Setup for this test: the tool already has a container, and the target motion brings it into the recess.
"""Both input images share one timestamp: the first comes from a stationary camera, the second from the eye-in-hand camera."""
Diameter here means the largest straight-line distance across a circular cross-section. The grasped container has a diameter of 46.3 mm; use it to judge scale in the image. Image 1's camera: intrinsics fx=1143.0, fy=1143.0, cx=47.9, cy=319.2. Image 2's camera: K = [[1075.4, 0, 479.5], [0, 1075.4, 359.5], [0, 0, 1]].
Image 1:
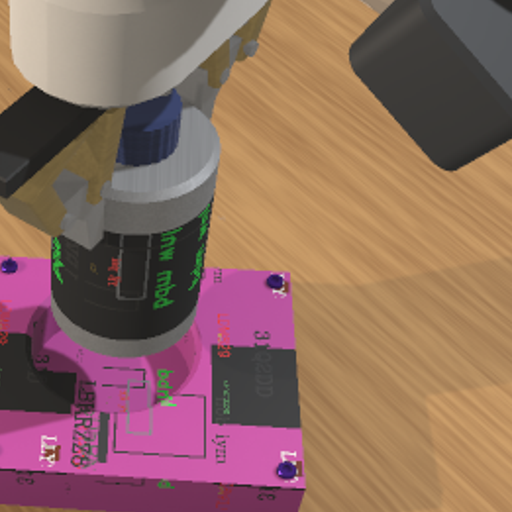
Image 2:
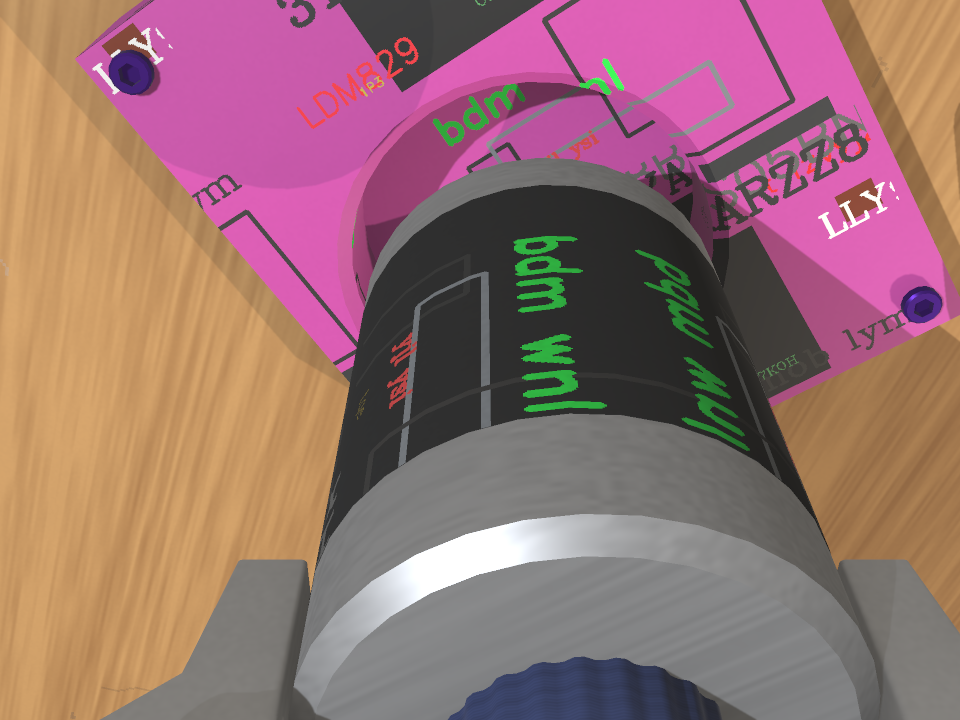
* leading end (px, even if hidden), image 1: [123, 304]
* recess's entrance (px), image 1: [113, 341]
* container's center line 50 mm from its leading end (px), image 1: [131, 190]
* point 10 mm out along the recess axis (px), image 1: [114, 322]
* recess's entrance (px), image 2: [532, 265]
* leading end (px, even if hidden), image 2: [541, 317]
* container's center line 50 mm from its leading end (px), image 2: [566, 583]
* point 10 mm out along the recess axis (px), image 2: [535, 297]
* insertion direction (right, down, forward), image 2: [0.00, -0.53, 0.85]
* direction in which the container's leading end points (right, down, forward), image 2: [0.00, -0.53, 0.85]
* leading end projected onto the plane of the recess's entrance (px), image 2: [533, 246]
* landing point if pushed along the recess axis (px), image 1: [120, 346]

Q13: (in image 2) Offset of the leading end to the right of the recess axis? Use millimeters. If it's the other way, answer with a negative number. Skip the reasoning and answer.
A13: 0.4

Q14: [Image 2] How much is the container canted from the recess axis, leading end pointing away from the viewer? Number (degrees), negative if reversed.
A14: 0

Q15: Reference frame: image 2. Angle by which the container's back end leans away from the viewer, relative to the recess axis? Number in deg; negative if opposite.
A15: 0

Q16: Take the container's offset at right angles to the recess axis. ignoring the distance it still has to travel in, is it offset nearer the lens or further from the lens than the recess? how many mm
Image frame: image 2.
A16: nearer the lens, 3.0 mm

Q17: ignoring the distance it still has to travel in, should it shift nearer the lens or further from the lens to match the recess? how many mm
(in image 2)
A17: further from the lens, 3.0 mm

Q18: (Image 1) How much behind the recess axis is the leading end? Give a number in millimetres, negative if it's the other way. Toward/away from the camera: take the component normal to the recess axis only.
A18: -1.7

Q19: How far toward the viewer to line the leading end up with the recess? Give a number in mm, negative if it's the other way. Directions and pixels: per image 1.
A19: -1.7
